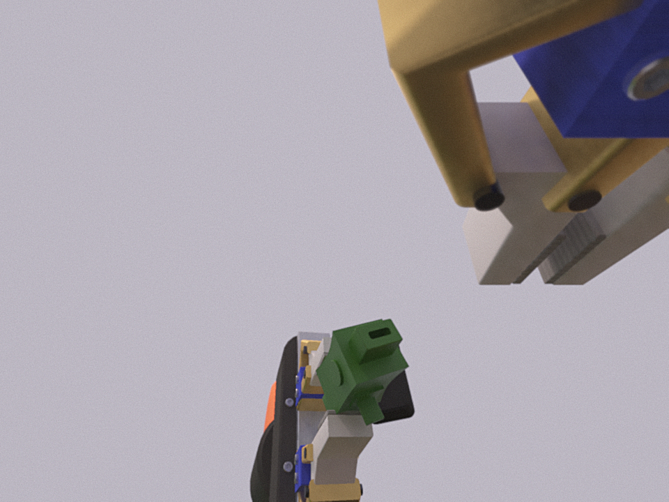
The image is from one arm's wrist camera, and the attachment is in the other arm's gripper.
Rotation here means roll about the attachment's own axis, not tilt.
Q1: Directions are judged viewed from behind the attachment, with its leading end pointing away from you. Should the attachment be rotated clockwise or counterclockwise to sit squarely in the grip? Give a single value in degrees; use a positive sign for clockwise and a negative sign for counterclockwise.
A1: -19

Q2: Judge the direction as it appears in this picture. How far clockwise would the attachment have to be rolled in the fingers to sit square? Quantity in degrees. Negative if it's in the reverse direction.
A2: 19
